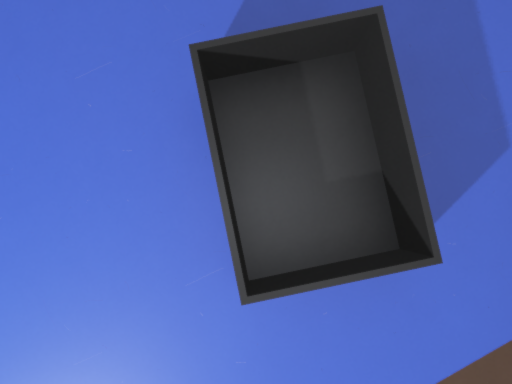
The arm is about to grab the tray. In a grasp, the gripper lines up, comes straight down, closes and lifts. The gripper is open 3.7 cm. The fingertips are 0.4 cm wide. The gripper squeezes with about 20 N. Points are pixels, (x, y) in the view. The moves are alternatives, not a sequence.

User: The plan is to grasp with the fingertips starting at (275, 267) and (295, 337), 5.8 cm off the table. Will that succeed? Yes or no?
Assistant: No

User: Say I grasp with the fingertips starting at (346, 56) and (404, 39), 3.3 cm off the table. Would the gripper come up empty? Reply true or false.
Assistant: false

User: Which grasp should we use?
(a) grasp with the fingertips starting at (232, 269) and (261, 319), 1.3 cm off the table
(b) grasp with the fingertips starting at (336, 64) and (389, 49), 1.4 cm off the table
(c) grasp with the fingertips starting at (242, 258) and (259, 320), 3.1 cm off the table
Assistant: (b)

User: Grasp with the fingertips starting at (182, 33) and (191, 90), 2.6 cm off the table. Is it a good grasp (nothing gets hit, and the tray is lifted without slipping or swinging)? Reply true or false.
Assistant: false

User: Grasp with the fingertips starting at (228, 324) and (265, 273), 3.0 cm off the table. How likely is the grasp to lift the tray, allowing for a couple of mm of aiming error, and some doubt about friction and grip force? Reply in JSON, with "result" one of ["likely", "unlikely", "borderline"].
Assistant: {"result": "likely"}

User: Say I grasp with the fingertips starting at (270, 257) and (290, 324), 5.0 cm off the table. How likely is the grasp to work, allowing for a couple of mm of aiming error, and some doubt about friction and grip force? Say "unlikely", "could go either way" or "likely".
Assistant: could go either way
